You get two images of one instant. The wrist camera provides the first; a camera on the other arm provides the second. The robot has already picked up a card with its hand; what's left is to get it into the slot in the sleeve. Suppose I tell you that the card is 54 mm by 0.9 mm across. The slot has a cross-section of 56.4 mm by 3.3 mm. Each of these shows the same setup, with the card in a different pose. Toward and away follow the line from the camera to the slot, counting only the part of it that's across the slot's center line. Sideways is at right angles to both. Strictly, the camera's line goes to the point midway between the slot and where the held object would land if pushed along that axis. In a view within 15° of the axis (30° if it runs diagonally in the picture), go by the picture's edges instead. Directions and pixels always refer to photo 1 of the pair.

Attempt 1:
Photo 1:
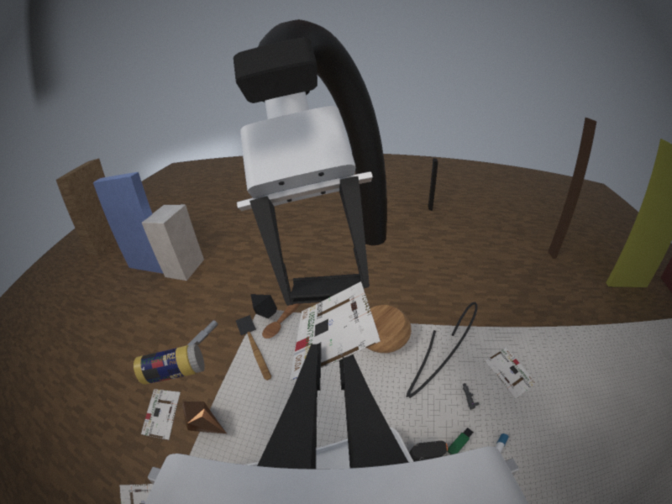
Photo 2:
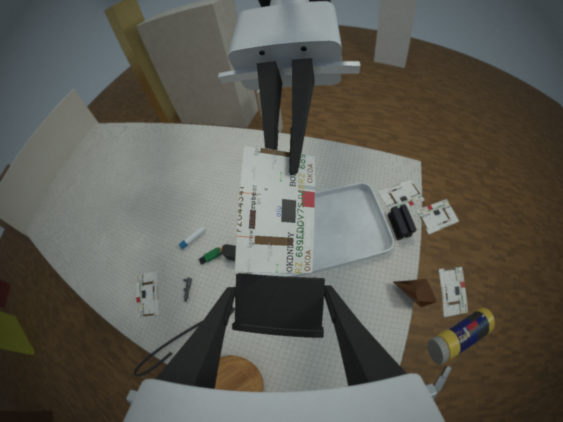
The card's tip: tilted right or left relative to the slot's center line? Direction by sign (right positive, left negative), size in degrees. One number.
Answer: 0
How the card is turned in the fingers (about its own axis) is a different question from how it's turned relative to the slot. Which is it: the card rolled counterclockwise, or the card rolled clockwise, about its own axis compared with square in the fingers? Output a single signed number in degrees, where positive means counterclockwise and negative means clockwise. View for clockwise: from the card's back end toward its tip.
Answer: 28
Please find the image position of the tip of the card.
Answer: (330, 297)
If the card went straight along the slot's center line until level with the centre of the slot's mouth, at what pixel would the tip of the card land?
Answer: (330, 296)
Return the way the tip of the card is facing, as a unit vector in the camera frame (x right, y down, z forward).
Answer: [-0.03, -0.24, 0.97]

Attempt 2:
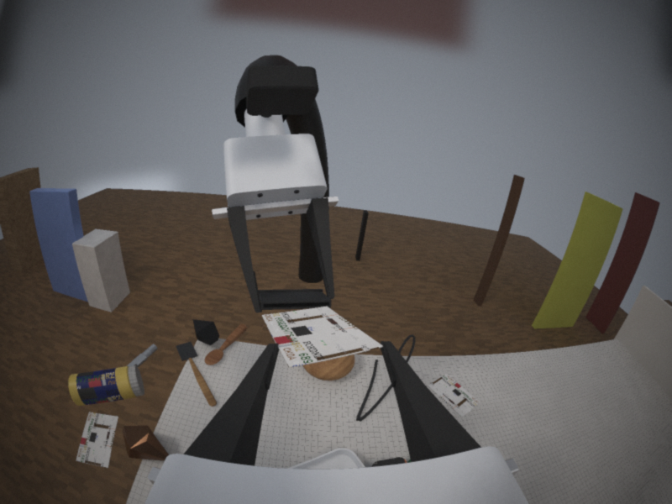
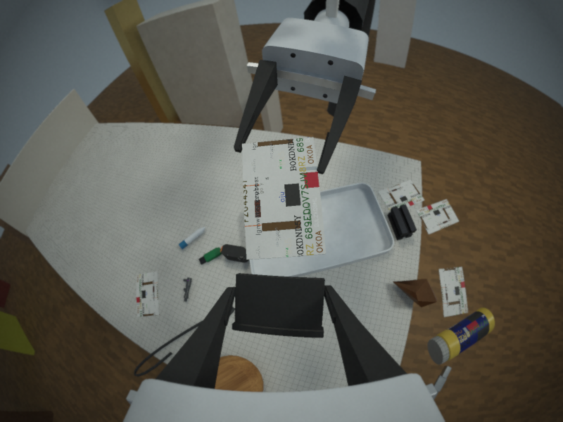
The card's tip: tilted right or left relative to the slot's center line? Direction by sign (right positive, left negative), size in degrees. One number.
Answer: -6
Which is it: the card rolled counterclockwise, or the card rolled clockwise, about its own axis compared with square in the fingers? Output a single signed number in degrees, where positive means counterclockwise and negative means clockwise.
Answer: 1
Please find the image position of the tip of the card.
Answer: (295, 311)
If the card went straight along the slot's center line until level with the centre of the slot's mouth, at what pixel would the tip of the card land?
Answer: (292, 306)
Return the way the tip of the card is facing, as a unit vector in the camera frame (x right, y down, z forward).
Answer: [-0.39, -0.09, 0.92]

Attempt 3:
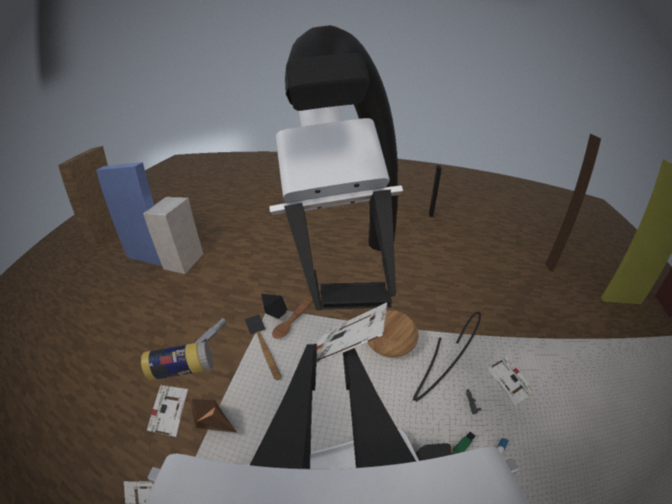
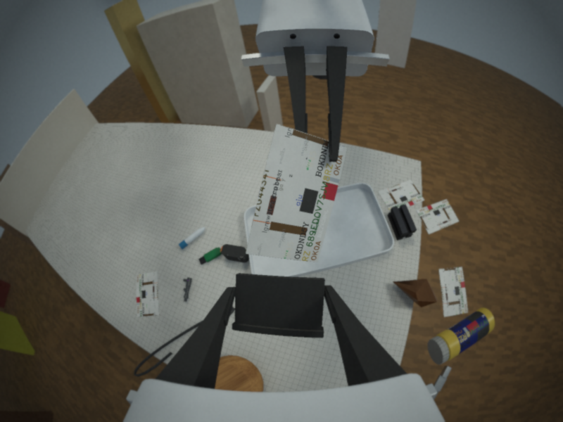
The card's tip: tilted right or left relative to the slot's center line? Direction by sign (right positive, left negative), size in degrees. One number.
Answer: 10
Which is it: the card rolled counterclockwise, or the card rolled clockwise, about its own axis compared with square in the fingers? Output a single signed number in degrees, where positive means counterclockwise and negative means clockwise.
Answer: 26
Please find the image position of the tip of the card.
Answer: (356, 317)
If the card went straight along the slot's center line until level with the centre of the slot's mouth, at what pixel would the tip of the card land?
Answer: (355, 310)
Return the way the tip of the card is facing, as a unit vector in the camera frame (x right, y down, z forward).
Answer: [0.20, 0.00, 0.98]
